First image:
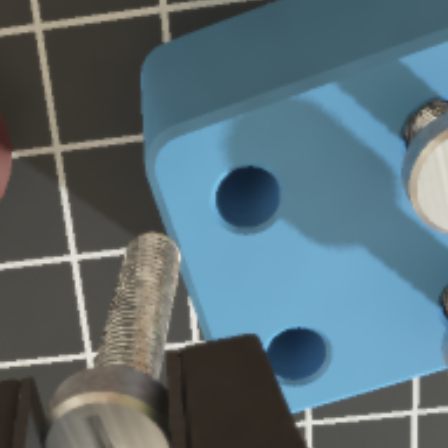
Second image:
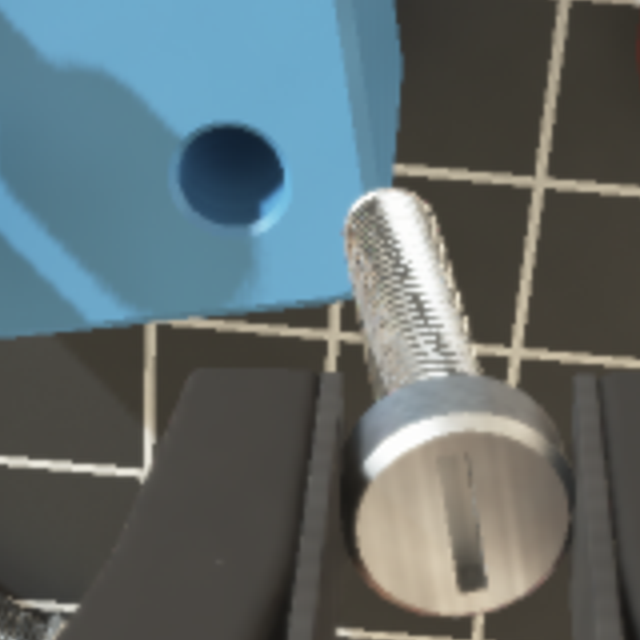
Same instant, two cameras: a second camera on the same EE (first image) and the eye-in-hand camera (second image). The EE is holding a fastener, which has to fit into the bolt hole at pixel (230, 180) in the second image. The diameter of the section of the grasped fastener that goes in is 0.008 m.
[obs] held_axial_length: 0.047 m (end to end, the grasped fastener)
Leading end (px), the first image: (153, 256)
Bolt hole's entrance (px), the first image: (248, 199)
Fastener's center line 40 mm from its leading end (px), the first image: (115, 418)
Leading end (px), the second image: (389, 230)
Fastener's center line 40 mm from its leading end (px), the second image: (449, 471)
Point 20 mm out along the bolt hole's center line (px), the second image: (205, 282)
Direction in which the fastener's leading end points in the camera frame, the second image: [-0.09, -0.54, 0.84]
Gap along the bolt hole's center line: 11.5 mm
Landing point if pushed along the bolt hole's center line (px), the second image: (393, 174)
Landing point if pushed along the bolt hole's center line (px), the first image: (151, 224)
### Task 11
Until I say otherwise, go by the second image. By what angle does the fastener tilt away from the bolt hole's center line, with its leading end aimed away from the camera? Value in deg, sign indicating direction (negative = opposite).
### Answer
2.9
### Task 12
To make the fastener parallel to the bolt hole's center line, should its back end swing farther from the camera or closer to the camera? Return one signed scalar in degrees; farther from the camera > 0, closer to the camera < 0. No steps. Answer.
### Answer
2.9
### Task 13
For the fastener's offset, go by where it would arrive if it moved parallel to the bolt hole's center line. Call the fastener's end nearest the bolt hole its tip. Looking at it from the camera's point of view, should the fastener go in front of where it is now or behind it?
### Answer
behind
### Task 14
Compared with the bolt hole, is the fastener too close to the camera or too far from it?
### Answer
Too close
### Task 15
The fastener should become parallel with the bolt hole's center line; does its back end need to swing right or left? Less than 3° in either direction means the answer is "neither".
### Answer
Left
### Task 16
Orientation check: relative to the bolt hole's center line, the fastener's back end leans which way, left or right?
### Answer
Right
